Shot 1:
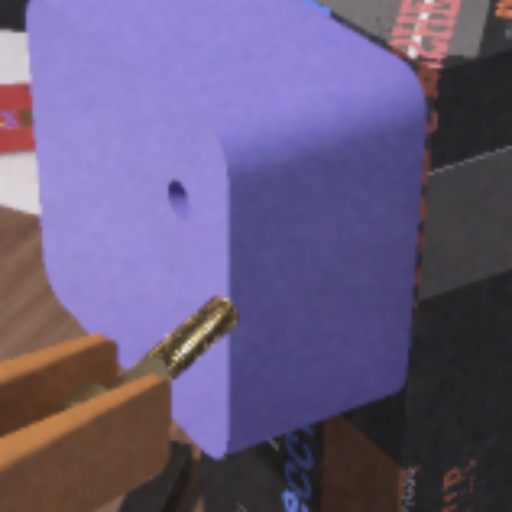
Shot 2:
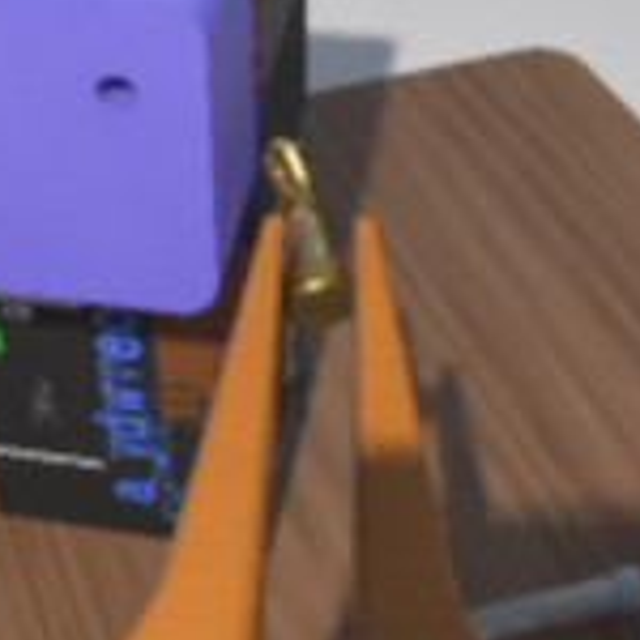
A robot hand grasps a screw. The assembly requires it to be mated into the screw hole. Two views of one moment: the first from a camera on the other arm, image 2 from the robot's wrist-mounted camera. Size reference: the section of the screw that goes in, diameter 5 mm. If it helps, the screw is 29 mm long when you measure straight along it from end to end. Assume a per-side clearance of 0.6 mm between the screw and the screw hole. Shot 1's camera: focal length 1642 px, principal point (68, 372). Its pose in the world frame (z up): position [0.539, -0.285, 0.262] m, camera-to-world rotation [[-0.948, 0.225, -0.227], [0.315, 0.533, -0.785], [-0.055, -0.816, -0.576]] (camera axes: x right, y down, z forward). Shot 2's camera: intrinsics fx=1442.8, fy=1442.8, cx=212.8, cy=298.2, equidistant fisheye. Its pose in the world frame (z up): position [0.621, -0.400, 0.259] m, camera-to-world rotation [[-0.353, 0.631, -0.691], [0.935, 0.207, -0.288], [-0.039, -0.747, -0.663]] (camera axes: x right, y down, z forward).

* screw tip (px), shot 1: (225, 310)
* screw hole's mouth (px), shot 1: (178, 200)
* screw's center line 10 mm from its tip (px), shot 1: (177, 352)
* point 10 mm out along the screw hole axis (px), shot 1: (117, 219)
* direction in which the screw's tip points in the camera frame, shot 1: [0.67, -0.56, 0.49]
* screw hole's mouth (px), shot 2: (116, 93)
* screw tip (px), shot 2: (282, 152)
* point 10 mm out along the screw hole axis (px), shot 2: (97, 133)
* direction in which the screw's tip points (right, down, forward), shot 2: [-0.14, -0.75, 0.65]
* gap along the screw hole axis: 7.7 mm
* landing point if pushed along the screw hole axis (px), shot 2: (291, 120)
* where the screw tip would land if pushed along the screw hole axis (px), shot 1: (275, 293)

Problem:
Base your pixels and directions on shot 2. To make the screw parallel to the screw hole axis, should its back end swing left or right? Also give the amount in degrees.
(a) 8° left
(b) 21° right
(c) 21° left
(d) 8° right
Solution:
c

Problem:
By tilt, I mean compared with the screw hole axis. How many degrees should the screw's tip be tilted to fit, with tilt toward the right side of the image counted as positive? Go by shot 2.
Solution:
21°

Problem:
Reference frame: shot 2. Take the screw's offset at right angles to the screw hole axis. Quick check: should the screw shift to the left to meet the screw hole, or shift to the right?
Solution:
It should shift to the left.

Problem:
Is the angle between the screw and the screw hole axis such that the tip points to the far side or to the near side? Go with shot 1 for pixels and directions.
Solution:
far side

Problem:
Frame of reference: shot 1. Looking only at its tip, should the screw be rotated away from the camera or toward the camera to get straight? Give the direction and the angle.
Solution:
Toward the camera, 12°
